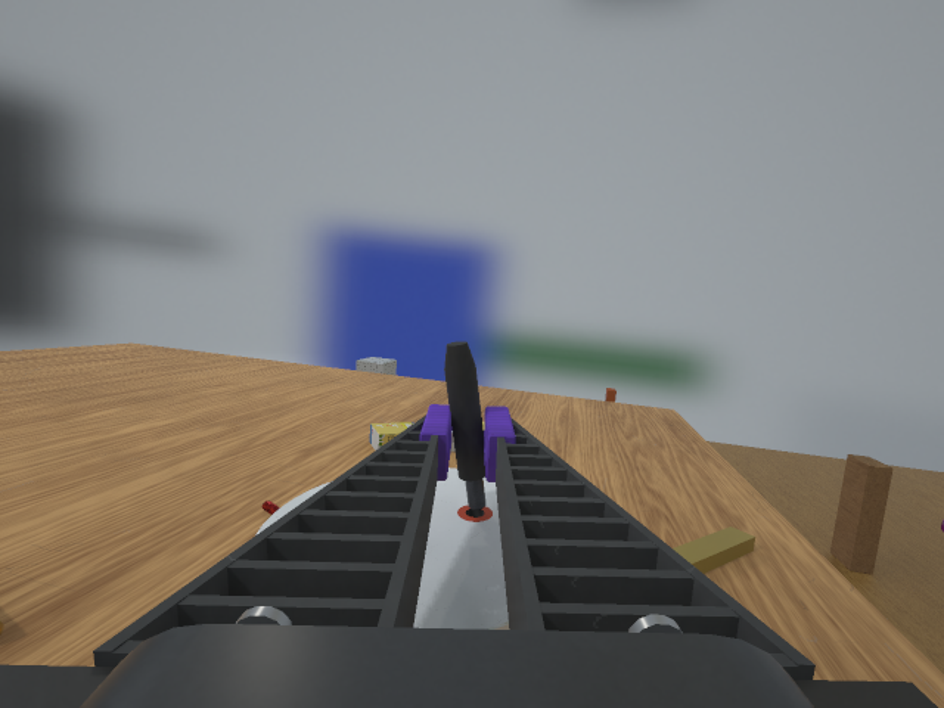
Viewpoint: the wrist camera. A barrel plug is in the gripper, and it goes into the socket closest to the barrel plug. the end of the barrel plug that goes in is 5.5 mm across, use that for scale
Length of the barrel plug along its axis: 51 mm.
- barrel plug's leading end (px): (477, 507)
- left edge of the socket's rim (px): (465, 512)
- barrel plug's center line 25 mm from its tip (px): (467, 430)
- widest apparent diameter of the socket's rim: 19 px
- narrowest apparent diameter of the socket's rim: 9 px
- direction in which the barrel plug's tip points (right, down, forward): [0.11, 0.97, 0.23]
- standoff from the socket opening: 1.9 mm
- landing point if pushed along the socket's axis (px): (477, 512)
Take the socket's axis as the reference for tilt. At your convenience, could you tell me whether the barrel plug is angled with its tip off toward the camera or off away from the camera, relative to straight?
Away
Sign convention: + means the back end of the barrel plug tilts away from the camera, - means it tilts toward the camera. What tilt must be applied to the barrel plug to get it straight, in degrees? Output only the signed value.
+2.4
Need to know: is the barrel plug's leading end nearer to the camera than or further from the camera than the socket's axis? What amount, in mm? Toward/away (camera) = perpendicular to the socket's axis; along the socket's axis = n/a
0.0 mm
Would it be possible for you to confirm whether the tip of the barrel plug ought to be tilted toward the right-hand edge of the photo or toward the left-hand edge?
It ought to be tilted toward the left-hand edge.
